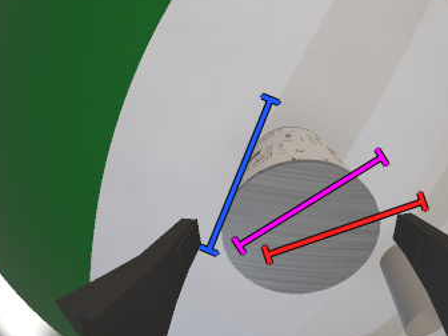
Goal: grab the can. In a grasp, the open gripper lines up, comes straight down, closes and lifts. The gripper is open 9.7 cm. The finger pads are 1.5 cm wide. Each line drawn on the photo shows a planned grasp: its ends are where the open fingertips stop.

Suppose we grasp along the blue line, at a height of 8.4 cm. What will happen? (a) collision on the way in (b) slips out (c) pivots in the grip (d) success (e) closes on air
b
